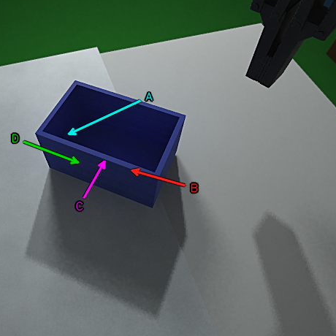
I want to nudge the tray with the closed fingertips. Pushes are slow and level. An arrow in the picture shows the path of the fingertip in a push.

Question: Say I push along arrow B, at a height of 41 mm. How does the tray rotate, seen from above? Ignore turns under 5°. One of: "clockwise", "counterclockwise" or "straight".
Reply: clockwise
